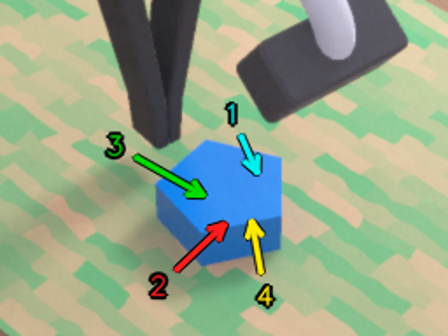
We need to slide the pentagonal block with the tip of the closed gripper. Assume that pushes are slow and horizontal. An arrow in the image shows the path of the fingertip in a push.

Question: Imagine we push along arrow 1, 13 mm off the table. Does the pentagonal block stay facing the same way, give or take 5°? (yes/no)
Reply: no

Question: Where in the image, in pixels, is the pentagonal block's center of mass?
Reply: (225, 202)
